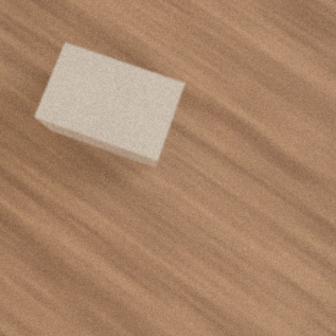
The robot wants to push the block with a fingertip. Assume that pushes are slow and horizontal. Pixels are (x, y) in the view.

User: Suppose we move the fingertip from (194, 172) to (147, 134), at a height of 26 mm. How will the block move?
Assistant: It slides along with almost no turn.

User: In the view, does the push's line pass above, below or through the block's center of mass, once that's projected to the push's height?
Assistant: Through it

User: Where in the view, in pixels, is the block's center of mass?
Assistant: (112, 108)
